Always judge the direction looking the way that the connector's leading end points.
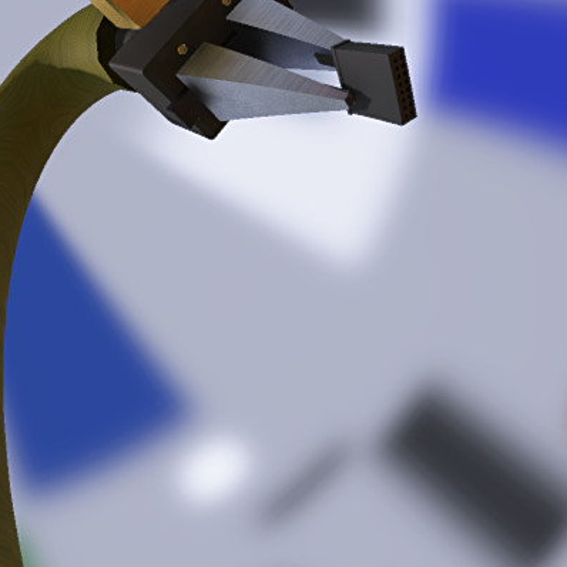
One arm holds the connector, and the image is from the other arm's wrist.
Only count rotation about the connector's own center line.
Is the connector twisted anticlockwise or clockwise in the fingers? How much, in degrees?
23° anticlockwise
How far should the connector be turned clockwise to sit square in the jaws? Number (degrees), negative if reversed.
+23
